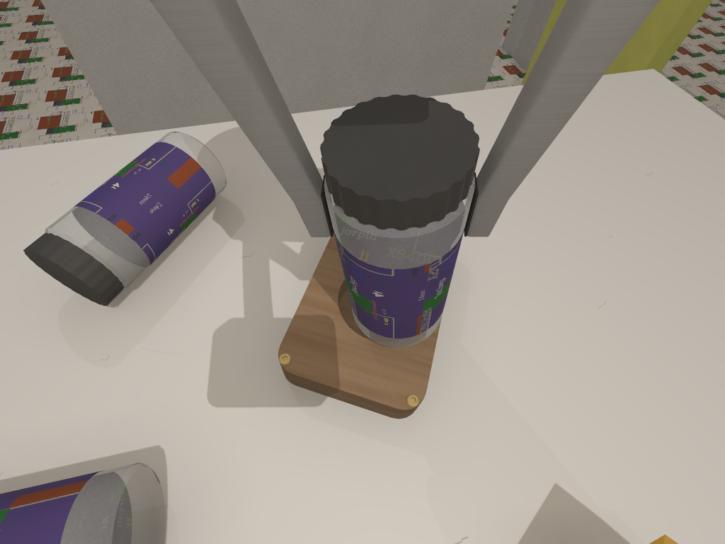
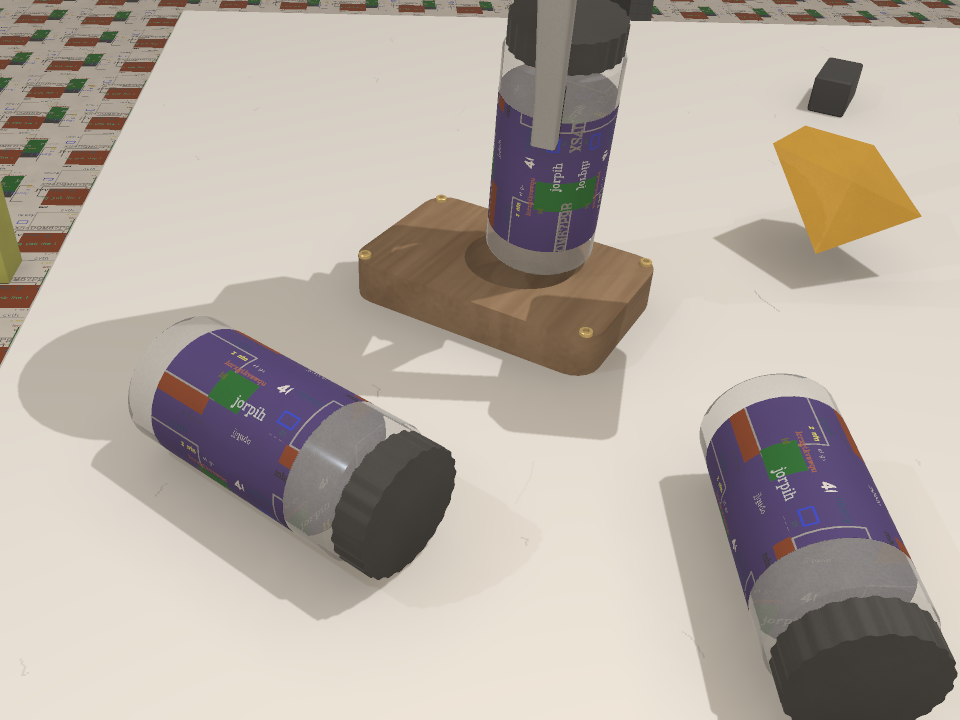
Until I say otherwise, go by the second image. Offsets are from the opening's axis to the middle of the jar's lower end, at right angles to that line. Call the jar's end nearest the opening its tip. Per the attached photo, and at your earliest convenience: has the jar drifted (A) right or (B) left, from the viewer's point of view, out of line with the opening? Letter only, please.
A

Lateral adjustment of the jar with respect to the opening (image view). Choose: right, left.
Left

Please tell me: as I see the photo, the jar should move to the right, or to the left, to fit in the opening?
To the left

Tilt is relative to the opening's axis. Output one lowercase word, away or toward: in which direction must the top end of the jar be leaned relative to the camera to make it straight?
away

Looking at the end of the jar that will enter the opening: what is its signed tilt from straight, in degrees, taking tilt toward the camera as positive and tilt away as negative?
-8.1°

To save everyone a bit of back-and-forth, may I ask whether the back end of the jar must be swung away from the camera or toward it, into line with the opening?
Away

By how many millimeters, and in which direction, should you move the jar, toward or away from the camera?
5.7 mm toward the camera

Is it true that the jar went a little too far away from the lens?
Yes

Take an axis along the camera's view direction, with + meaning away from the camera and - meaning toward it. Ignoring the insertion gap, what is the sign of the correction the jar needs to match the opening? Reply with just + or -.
-
